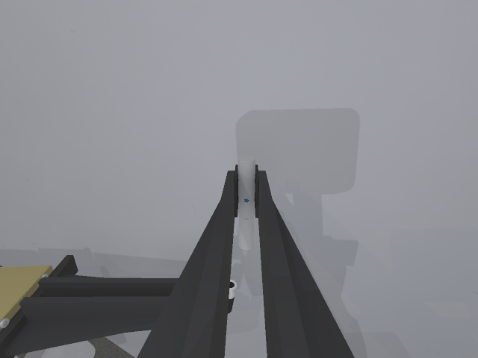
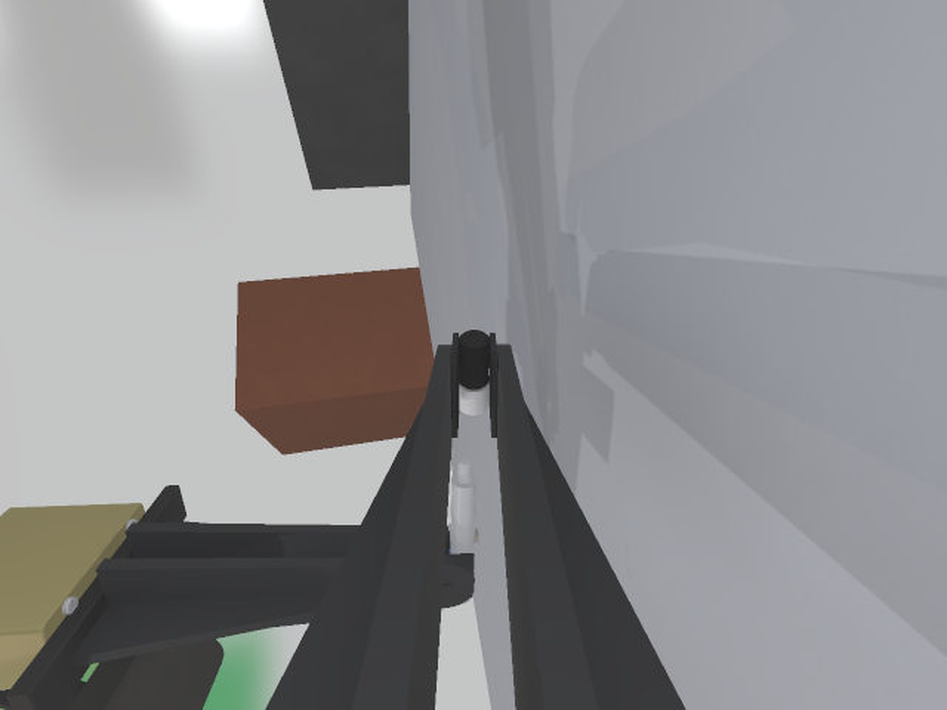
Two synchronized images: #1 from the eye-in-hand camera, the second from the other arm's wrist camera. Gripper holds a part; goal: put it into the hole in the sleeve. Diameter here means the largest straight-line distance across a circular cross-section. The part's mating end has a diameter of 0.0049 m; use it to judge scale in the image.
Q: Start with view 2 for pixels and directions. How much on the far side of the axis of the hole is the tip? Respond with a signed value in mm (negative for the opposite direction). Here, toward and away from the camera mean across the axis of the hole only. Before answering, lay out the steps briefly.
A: View 2: tip at [465, 461], hole at [473, 405]
View 1: tip at [246, 254], hole at [230, 284]
Let g be the gap along the axis, d the offset away from view 2's camera, and s the offset to the right in view 2
s ≈ -2.2 mm
In view 2 it looks 18.9 mm out along the axis: 0.77 g - 0.63 d - 0.01 s = 18.9
In view 1 it looks 5.8 mm across the axis (right is positive): 0.98 d - 0.19 s = 5.8
Solving: g = 29.0 mm, d = 5.5 mm
Answer: 5.5

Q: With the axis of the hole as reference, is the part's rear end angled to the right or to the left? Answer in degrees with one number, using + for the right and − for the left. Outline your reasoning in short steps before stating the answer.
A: Tip at [465, 461]
30 mm back along its center line: [462, 530]
If it were straight, that would be at [464, 519]
The difference has a component of 1.4 px to the left
At about 2.71 px/mm, that's 1.4 / 2.71 = 0.5 mm
Its rear end leans asin(0.5 / 30) = 1° that way, so its tip points to the right
Answer: -1

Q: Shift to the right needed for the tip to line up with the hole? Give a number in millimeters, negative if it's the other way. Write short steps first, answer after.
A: Tip at [465, 461], hole at [473, 405]
Gap along the axis ≈ 28.9 mm
Pushed straight in, it lands at [465, 394]
Its miss has a component of 7.4 px to the left
Scale that way ≈ 3.33 px/mm
Offset = 7.4 / 3.33 = 2.2 mm
Answer: 2.2

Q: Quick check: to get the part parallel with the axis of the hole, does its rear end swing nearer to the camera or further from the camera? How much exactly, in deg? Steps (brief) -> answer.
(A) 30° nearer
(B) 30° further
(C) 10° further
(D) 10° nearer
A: Tip at [465, 461]
30 mm back along its center line: [462, 530]
If it were straight, that would be at [464, 519]
The difference has a component of 11.7 px nearer to the camera
At about 2.3 px/mm, that's 11.7 / 2.3 = 5.1 mm
Its rear end leans asin(5.1 / 30) = 10° that way, so its tip points further from the camera
Answer: C
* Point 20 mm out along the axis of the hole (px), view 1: [235, 261]
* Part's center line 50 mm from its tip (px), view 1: [246, 181]
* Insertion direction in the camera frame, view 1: [-0.16, 0.90, 0.40]
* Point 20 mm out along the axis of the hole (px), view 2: [471, 454]
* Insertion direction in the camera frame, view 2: [0.02, -0.84, -0.55]
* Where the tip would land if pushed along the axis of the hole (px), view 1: [238, 287]

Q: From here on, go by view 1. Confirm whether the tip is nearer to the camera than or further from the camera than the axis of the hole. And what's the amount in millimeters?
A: Nearer, 1.0 mm

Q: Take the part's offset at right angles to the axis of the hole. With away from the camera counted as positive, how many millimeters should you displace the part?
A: 1.0 mm
